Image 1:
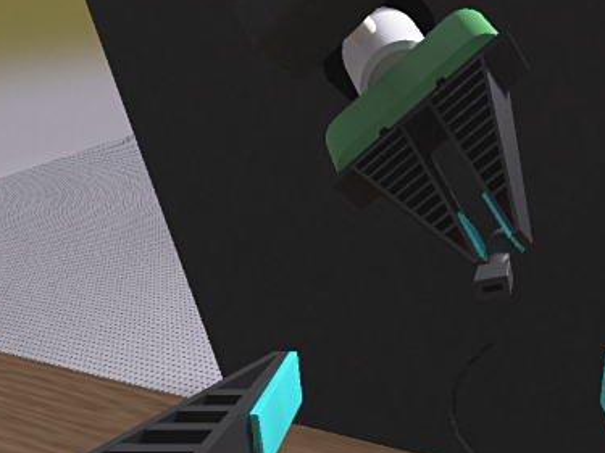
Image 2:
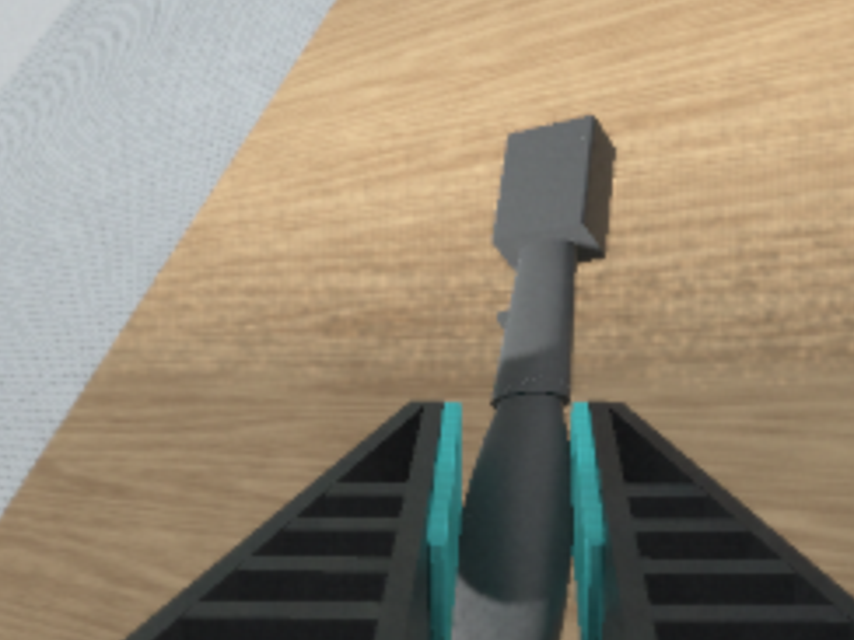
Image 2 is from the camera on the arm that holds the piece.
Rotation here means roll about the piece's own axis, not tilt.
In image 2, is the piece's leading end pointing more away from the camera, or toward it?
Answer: Away
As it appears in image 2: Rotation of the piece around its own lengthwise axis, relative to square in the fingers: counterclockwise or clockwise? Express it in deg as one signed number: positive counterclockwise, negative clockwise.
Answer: 26
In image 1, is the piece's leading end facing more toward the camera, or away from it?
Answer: Toward
